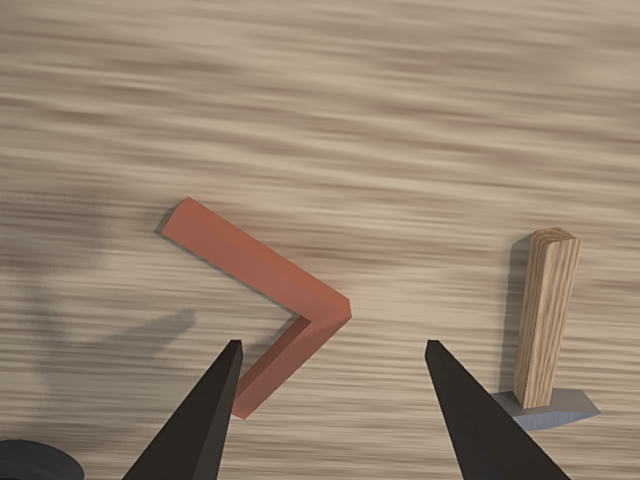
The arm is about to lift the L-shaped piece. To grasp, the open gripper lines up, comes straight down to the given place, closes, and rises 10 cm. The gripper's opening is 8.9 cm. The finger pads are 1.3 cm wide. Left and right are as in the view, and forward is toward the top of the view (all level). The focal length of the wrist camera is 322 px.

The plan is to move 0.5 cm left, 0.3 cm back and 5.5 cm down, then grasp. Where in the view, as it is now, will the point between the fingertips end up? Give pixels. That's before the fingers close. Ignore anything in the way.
[322, 285]

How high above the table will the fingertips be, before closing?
0.7 cm

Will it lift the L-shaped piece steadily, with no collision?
Yes.

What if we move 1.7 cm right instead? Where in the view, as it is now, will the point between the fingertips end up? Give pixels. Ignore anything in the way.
[370, 346]

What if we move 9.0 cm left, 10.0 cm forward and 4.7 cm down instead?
[141, 116]

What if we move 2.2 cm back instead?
[333, 379]

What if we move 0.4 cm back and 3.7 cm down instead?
[331, 304]
